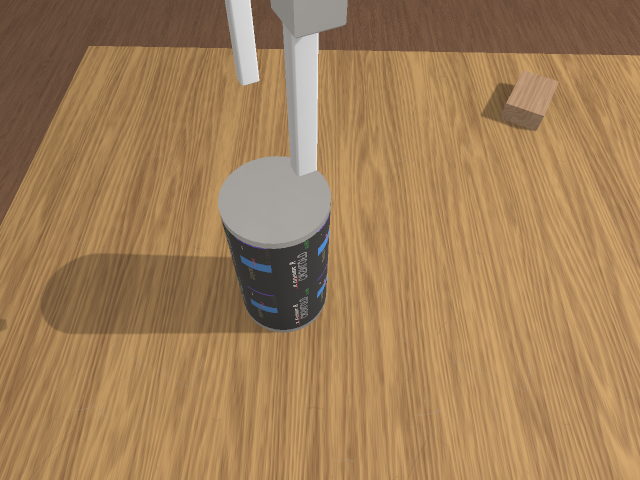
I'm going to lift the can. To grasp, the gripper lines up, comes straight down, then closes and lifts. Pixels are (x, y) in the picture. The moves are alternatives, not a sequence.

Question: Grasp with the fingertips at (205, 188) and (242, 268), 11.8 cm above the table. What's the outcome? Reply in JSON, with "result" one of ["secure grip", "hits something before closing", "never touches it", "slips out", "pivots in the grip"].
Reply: {"result": "slips out"}

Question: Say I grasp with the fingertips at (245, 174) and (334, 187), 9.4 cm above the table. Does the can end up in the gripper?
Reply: No
